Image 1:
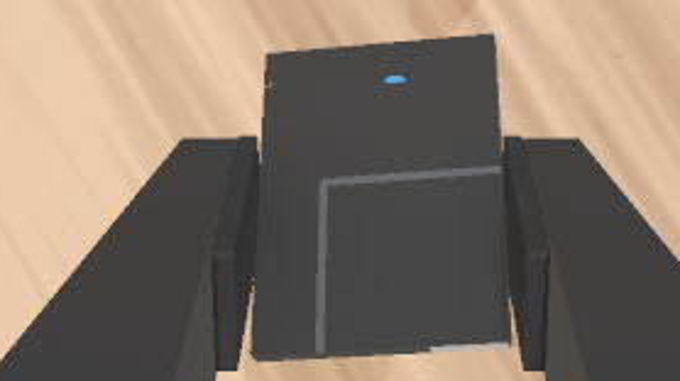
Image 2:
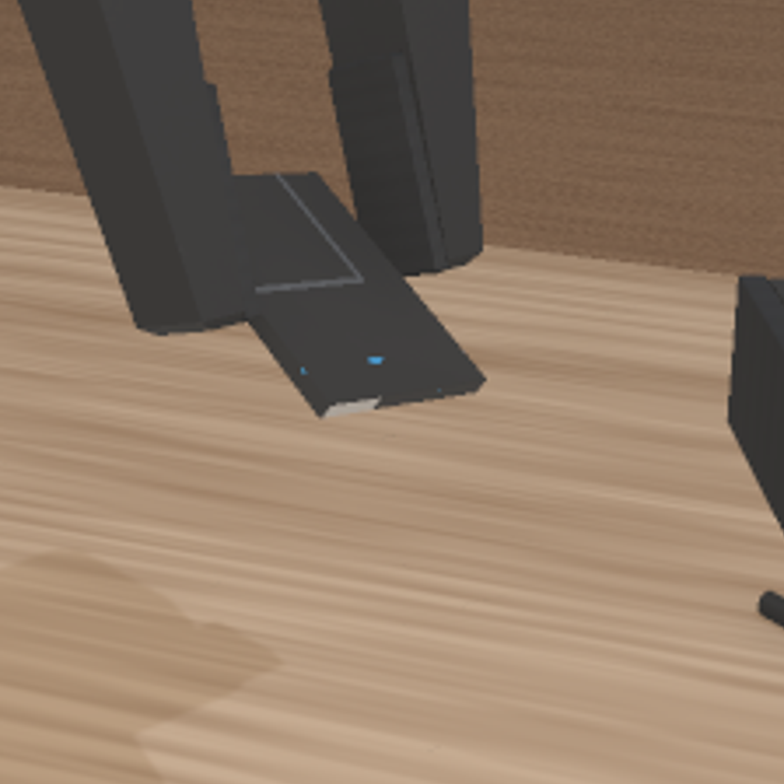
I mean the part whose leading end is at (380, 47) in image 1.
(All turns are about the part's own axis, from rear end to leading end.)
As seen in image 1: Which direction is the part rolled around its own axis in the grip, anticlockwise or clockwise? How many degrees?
anticlockwise, 10 degrees
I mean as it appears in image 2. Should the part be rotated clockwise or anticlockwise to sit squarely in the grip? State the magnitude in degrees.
anticlockwise, 10 degrees
